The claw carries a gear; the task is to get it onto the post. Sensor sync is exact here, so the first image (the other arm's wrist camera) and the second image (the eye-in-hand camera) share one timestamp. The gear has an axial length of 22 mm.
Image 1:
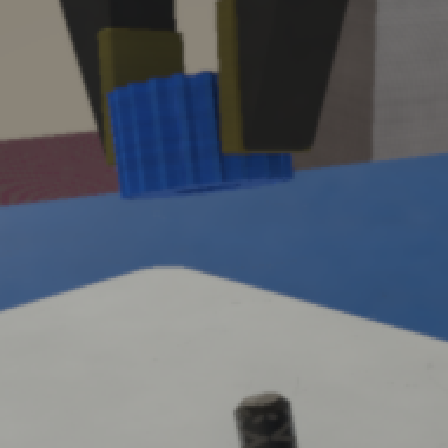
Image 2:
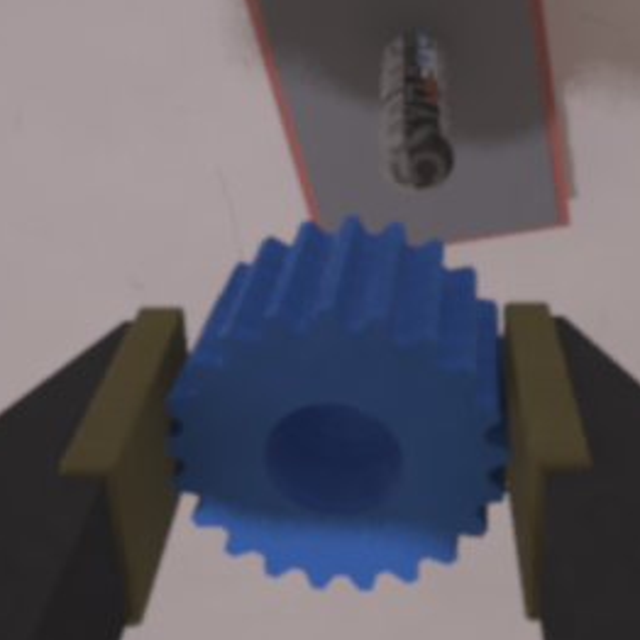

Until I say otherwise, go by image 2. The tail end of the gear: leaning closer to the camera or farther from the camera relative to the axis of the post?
closer
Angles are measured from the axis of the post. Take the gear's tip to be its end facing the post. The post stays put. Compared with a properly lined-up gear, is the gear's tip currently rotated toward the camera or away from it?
The tip is rotated 8° away from the camera.
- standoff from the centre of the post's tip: 47 mm
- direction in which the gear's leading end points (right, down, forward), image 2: [0.07, -0.40, 0.92]
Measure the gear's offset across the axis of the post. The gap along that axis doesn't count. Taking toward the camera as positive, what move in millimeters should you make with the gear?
-1 mm
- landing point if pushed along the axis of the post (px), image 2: [369, 158]
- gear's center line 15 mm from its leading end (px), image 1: [199, 117]
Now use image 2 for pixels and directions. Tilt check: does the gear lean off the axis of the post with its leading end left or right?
right
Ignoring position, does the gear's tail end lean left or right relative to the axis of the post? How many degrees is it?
5° left
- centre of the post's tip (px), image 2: [416, 166]
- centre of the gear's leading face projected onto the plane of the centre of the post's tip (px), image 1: [244, 393]
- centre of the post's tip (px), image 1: [260, 398]
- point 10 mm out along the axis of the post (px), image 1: [252, 356]
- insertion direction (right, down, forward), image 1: [0.18, 0.92, 0.34]
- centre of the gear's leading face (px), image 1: [207, 189]
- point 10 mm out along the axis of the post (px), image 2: [417, 199]
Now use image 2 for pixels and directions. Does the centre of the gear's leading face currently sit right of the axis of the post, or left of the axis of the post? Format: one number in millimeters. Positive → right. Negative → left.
-8
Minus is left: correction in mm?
8 mm
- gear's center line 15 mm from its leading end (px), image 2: [342, 421]
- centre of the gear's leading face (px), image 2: [358, 347]
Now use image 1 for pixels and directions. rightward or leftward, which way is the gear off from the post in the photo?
leftward
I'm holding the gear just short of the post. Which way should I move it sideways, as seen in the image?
Right.
